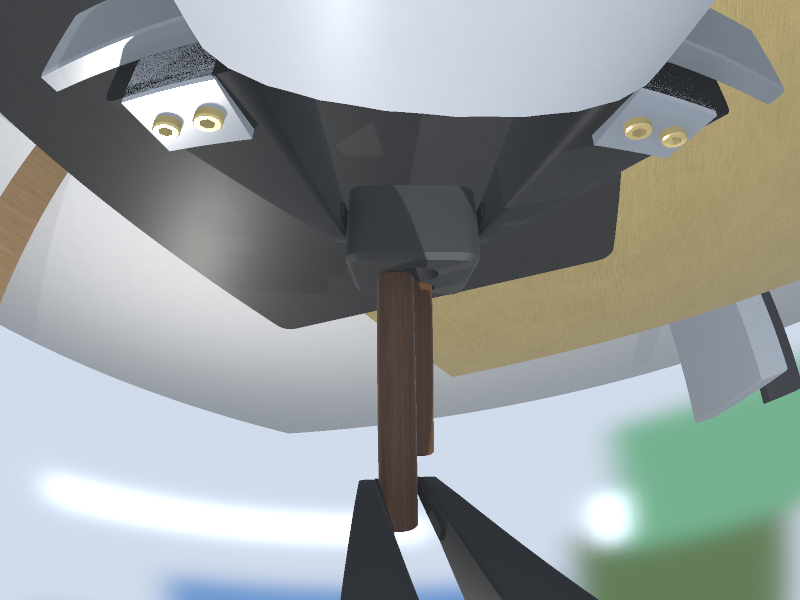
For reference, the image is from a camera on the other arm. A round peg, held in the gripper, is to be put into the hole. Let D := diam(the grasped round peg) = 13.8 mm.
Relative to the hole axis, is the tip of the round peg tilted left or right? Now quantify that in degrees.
1° left
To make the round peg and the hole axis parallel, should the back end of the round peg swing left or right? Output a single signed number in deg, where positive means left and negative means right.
1
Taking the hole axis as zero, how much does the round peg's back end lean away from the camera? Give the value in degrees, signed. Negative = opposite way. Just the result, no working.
-1
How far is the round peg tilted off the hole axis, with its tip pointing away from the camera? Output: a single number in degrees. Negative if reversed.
1
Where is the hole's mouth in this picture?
(417, 274)
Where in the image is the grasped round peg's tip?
(395, 275)
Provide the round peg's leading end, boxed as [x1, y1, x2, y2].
[379, 270, 410, 280]
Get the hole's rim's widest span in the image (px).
42
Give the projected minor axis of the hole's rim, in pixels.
13
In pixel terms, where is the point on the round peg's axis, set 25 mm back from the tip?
(395, 341)
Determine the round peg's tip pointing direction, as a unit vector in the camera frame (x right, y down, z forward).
[-0.02, -0.96, 0.26]
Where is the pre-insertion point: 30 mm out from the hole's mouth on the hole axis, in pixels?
(418, 354)
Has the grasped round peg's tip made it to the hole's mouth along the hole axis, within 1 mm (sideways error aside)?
Yes
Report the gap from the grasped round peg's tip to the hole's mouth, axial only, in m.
0.0002
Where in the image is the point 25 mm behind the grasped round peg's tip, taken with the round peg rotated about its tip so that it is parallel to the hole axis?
(394, 341)
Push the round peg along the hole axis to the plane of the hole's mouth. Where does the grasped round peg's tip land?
(395, 275)
